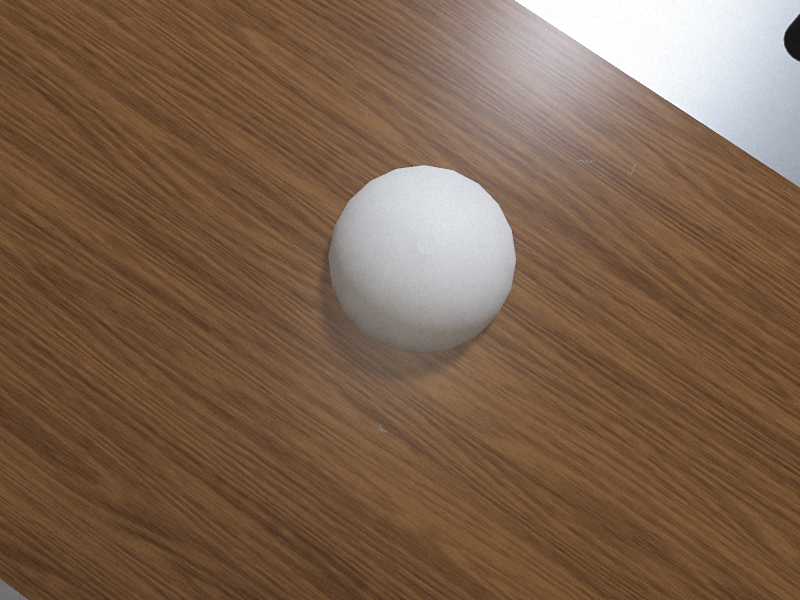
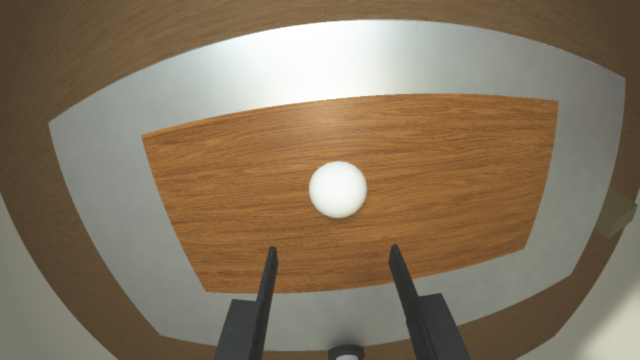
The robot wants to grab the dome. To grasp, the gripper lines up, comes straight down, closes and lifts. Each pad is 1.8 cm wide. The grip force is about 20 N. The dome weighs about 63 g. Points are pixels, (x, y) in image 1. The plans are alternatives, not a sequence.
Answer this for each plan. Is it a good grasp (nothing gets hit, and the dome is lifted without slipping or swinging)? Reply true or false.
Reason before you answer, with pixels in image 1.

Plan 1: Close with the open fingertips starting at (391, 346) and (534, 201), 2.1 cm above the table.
Way in: clear.
The fingers overlap it by 1.5 cm from their tips.
They meet a corner or a slope.
That's too steep for friction to hold.
Answer: false

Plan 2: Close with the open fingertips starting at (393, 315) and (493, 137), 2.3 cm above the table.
Way in: a finger hits the dome at (378, 309).
Answer: false
